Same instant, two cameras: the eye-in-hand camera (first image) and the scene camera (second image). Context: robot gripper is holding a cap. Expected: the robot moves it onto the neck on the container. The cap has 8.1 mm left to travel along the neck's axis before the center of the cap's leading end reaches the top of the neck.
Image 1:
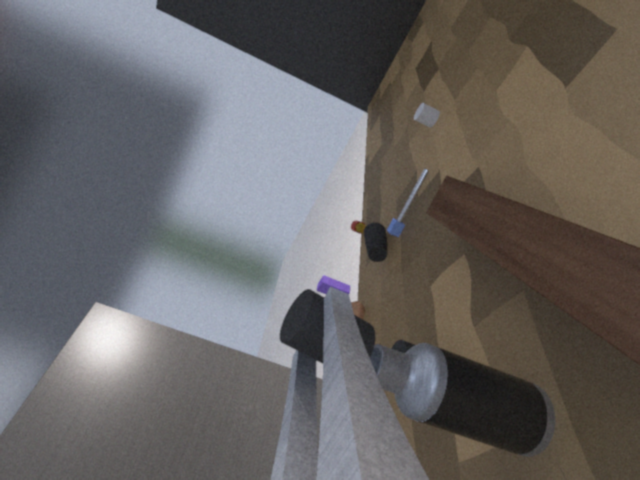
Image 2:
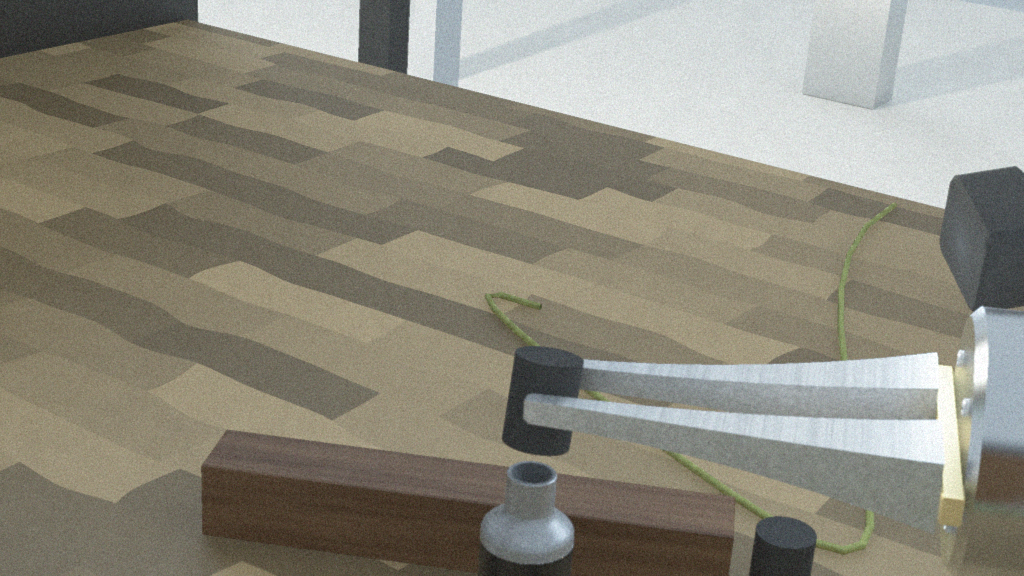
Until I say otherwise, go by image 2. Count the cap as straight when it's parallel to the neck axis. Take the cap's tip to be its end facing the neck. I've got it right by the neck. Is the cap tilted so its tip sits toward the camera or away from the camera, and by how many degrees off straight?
Tip toward the camera, 10.1°
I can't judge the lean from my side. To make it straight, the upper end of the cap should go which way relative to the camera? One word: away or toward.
toward
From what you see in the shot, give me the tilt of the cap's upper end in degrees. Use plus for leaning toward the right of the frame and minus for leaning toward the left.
4.3°
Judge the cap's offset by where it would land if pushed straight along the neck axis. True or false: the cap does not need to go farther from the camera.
True
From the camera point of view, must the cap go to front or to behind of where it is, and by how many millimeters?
To front, 4 mm
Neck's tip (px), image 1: (372, 363)
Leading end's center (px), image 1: (357, 349)
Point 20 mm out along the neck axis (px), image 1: (325, 346)
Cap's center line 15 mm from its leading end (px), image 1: (326, 331)
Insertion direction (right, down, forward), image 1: [0.91, 0.37, 0.19]
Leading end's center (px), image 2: (535, 444)
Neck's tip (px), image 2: (532, 472)
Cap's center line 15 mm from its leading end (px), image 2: (542, 398)
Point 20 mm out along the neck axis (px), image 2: (536, 415)
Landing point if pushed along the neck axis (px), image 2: (533, 467)
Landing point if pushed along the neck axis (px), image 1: (376, 355)
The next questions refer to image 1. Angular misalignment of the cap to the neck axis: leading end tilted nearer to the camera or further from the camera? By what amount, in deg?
Further, 8.0 degrees
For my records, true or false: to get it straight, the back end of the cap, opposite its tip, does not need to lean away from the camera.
False
